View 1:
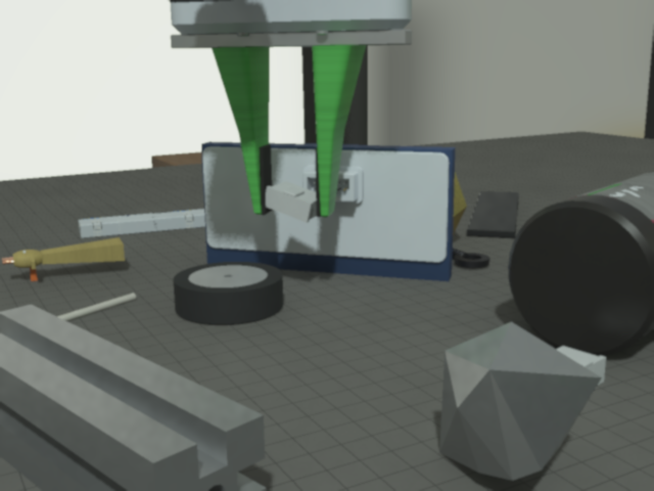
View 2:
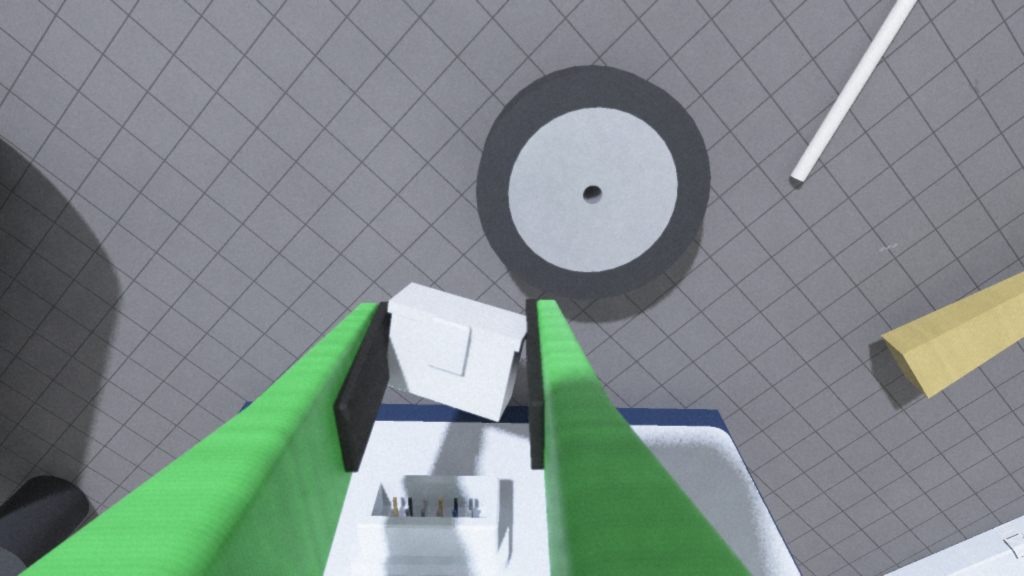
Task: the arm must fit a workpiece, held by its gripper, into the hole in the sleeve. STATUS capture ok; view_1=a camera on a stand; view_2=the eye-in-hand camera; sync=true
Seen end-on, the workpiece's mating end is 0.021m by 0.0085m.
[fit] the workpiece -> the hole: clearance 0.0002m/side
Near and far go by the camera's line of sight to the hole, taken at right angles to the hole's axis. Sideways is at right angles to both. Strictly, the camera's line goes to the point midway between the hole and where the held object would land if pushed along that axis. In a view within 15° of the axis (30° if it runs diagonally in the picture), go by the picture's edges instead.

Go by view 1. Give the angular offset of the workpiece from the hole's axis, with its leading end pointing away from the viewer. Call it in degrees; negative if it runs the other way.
-10
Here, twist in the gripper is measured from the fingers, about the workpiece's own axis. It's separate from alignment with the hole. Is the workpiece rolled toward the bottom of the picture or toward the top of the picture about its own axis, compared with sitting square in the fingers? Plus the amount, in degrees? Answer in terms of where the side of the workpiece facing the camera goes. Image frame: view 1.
down, 15 degrees
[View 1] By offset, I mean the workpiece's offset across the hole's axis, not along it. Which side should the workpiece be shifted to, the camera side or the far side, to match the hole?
The camera side, 3.7 mm.
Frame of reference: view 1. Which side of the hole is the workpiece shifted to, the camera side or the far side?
The far side, 3.7 mm.
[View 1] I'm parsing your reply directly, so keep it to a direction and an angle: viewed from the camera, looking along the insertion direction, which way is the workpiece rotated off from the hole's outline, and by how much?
clockwise 15°
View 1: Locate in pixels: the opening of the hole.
(328, 187)
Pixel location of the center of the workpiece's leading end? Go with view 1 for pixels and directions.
(304, 197)
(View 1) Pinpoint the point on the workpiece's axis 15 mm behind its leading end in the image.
(288, 204)
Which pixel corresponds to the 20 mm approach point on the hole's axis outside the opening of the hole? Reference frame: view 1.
(315, 194)
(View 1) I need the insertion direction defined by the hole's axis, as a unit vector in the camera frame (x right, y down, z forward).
[0.29, -0.24, 0.93]
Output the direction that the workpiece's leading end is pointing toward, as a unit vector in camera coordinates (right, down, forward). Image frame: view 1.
[0.45, -0.25, 0.86]
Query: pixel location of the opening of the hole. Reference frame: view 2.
(431, 498)
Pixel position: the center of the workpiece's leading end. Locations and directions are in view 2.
(448, 391)
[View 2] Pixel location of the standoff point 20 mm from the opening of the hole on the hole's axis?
(426, 414)
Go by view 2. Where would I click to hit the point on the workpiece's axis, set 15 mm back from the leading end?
(462, 316)
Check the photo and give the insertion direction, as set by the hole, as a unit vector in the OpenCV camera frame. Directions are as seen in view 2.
[-0.02, 0.91, 0.42]
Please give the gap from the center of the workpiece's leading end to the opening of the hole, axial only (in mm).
24.7 mm
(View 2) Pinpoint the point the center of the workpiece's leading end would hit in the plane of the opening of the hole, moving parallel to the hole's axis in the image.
(452, 497)
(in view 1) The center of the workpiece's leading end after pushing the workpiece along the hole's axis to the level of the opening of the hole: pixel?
(320, 187)
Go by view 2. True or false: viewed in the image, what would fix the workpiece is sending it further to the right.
False
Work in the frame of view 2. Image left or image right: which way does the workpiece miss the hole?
Image right
